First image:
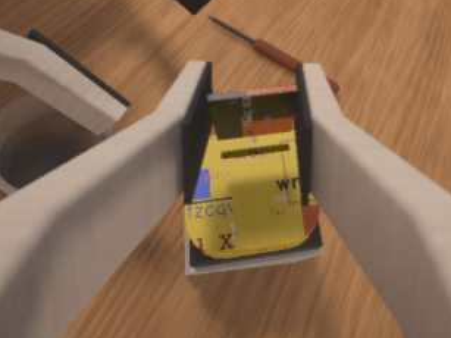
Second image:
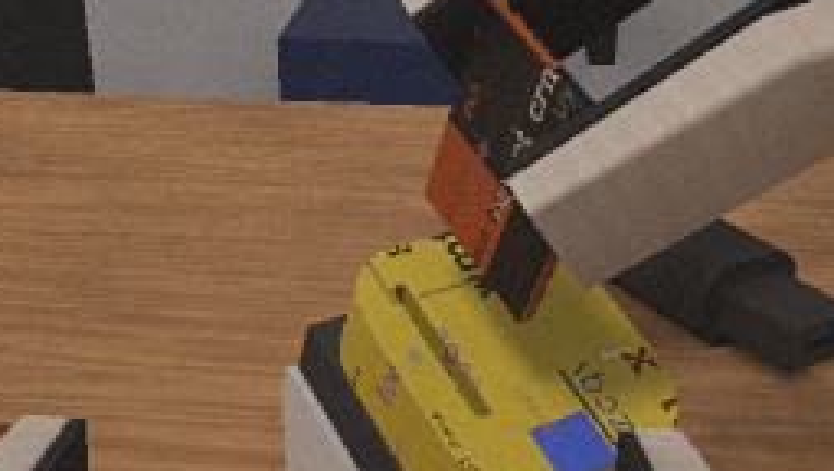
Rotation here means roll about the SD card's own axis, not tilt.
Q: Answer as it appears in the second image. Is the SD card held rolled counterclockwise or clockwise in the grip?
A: Counterclockwise
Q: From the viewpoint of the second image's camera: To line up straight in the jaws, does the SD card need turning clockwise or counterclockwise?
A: Clockwise
